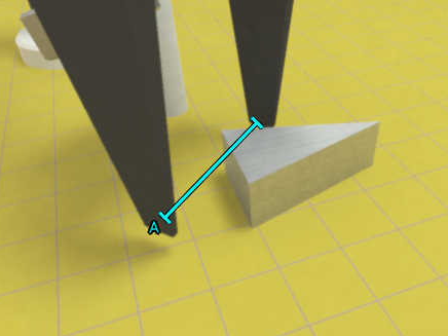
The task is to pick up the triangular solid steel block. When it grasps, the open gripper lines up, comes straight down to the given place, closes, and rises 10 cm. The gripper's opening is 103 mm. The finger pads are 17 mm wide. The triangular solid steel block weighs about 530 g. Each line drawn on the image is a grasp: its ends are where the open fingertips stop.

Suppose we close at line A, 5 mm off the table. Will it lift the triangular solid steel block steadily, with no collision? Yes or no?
No
